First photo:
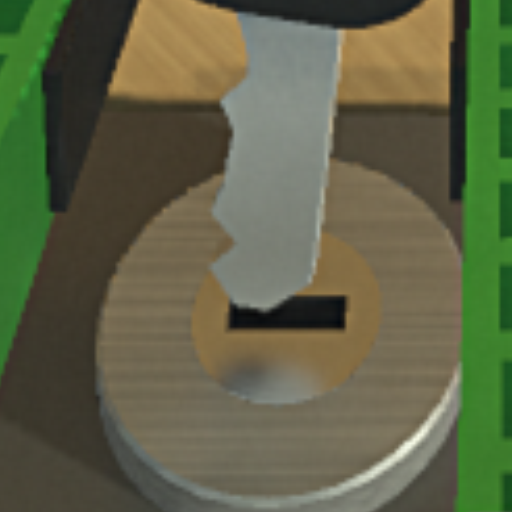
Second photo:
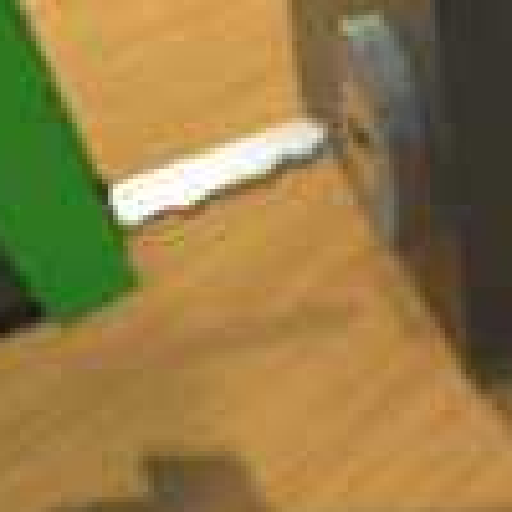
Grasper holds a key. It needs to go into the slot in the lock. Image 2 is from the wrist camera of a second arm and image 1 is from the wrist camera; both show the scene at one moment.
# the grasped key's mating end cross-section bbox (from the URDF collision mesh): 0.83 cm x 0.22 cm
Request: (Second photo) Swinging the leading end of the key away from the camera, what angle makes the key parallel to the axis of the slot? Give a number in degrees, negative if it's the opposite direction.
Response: 8
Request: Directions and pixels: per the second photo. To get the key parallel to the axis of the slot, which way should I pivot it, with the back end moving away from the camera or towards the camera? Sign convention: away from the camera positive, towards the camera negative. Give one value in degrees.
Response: -8
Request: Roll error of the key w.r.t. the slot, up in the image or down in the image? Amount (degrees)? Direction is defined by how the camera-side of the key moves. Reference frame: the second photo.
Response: Down, 8 deg
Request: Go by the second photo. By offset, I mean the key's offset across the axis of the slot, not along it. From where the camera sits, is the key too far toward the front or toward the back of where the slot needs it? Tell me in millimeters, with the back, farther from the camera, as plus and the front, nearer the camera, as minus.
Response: -2.8 mm
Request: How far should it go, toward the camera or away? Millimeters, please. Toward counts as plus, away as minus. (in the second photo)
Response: -2.8 mm
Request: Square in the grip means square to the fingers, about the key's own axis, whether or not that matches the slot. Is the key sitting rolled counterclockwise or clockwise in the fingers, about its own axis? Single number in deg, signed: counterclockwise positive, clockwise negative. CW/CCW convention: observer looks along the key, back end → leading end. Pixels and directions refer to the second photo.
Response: -7
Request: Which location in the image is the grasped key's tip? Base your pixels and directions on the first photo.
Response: [254, 295]
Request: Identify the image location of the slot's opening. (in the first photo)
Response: [287, 312]
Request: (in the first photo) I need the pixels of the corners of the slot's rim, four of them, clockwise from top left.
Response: [230, 295], [347, 295], [345, 330], [225, 330]
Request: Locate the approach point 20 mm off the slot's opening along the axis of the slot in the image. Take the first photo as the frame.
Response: [288, 134]
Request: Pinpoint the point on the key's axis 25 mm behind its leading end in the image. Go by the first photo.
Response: [285, 8]
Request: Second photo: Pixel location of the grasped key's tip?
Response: [325, 137]
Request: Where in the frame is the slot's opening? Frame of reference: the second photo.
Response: [361, 136]
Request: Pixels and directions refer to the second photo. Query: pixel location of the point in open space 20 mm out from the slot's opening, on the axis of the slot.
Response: [198, 174]
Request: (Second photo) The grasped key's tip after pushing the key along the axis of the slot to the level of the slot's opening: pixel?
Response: [364, 128]
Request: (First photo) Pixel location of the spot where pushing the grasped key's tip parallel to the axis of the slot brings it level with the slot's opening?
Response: [255, 336]
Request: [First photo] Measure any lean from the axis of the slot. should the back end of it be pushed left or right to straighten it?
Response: left
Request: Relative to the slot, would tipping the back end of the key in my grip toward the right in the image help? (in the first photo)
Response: No
